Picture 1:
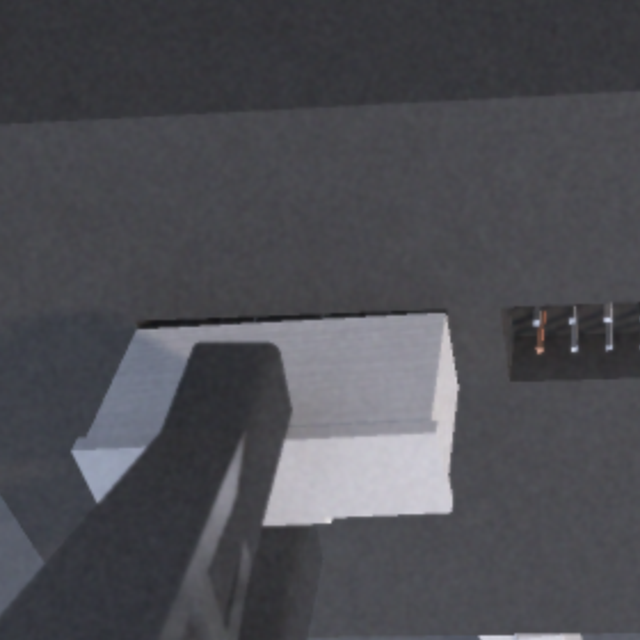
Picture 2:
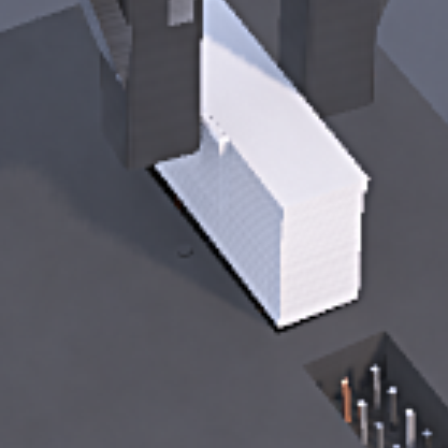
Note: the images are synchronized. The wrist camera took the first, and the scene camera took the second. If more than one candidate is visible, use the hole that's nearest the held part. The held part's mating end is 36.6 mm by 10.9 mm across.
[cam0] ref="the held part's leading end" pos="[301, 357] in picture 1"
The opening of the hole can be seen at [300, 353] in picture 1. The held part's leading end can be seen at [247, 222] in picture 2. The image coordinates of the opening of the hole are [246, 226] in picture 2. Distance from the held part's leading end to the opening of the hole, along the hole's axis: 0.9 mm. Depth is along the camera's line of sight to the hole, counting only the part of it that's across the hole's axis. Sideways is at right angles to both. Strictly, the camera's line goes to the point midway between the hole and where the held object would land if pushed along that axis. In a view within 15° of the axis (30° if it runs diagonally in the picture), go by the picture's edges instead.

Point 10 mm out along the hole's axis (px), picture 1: [284, 409]
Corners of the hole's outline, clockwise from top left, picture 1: [135, 320], [446, 309], [459, 383], [166, 393]
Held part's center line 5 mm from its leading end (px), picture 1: [293, 383]
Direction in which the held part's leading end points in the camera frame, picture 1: [0.01, -0.70, 0.71]
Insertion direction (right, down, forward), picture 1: [0.04, -0.74, 0.67]
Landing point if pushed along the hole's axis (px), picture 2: [247, 227]
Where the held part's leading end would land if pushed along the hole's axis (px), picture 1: [302, 352]
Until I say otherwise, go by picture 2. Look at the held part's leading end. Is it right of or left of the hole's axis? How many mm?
Right, 0.2 mm
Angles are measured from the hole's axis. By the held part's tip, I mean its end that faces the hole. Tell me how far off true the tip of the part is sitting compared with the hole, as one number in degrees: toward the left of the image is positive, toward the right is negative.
4°
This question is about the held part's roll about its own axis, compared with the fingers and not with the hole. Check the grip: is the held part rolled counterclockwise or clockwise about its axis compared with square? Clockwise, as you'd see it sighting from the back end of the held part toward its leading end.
Counterclockwise
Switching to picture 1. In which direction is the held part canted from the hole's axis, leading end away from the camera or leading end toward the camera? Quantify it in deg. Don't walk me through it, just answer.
Away, 4 degrees
